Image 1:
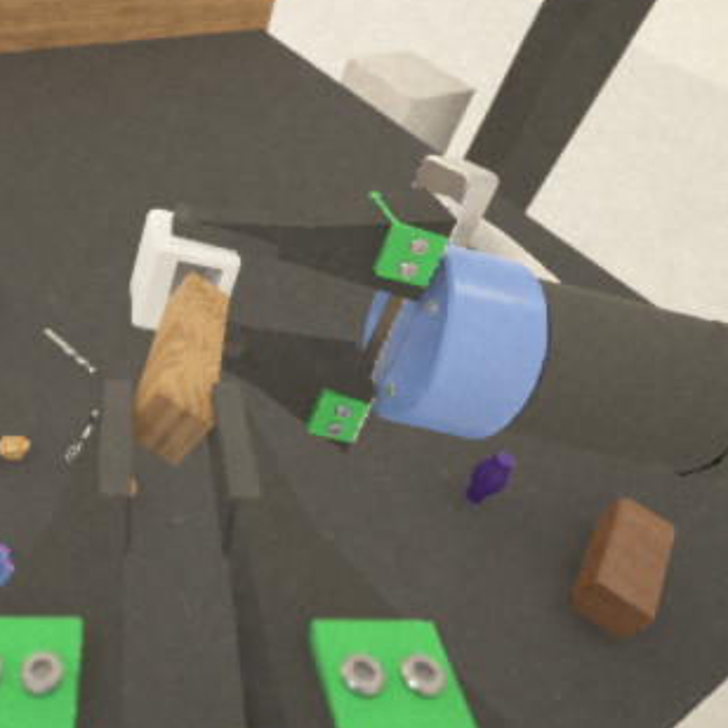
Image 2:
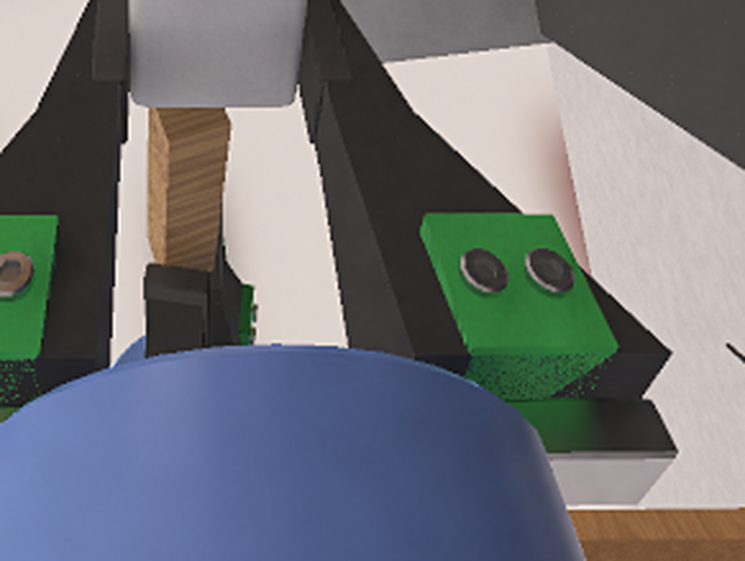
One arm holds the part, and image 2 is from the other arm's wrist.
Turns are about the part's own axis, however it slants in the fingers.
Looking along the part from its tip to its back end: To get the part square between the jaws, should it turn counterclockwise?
no
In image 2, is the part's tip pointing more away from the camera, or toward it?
toward
